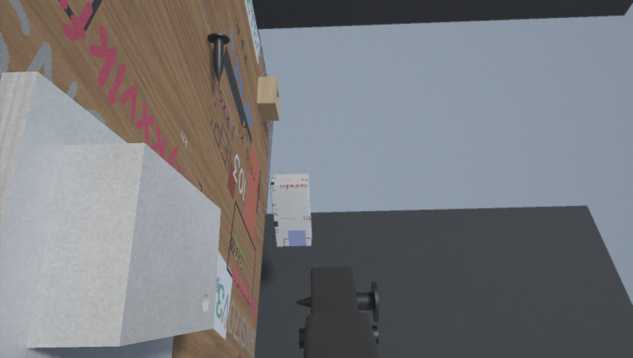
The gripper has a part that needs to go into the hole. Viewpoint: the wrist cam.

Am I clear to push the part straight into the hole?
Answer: Yes. It's lined up and straight, so slide it straight in.
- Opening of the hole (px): (205, 303)
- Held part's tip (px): (296, 302)
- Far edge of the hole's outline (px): (208, 303)
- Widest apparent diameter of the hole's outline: 19 px
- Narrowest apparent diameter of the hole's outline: 6 px
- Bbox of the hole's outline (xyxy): [202, 294, 208, 313]
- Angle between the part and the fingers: 89°
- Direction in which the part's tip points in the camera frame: [-1.00, 0.03, 0.02]
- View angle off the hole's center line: 73°
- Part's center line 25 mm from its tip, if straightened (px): (372, 300)
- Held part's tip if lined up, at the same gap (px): (296, 301)
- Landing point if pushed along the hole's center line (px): (205, 304)
